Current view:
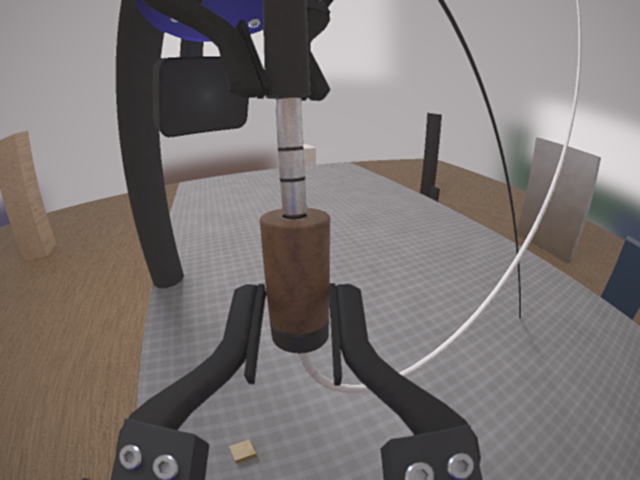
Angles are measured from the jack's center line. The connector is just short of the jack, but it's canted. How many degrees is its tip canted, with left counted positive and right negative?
-2°

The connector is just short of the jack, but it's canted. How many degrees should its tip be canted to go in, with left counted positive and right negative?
+2°

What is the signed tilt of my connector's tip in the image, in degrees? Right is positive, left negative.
2°
